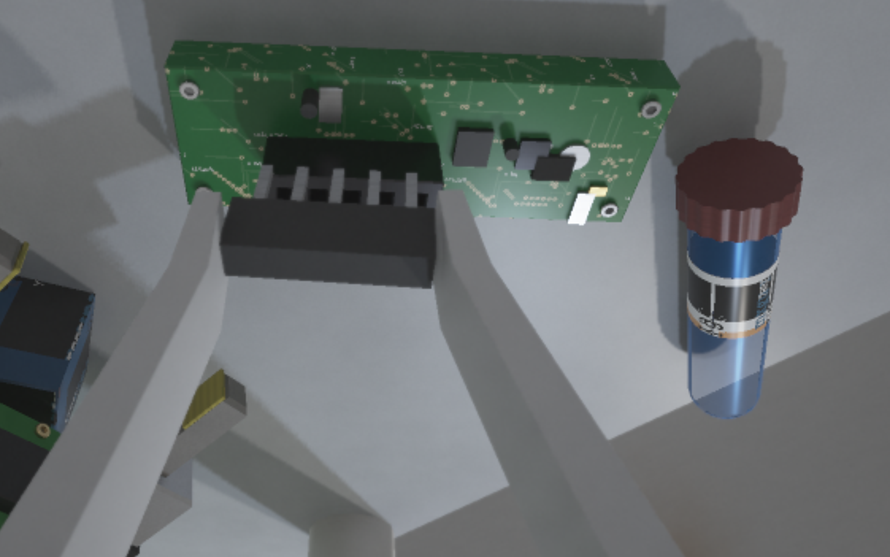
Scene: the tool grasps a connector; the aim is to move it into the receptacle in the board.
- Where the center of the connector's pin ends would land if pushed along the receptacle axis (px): [339, 155]
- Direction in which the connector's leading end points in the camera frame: [0.08, -0.71, 0.70]
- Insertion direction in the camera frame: [0.03, -0.71, 0.70]
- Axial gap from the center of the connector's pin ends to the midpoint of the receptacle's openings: 6.6 mm
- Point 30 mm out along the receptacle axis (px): [348, 289]
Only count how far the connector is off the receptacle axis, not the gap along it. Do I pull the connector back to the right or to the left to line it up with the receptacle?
right
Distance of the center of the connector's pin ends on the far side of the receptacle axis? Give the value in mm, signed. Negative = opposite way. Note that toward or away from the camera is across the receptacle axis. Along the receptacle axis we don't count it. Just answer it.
-12.5
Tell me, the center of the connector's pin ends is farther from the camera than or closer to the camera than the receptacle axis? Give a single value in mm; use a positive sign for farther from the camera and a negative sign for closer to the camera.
-12.5
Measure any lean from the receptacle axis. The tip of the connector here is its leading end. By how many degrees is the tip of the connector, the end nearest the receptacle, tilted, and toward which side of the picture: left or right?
3° to the right
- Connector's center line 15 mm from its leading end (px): [332, 218]
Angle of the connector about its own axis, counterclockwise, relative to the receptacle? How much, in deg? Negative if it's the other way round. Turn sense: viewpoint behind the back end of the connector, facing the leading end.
1
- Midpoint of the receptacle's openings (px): [350, 198]
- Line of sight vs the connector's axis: 38°
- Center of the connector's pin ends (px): [339, 173]
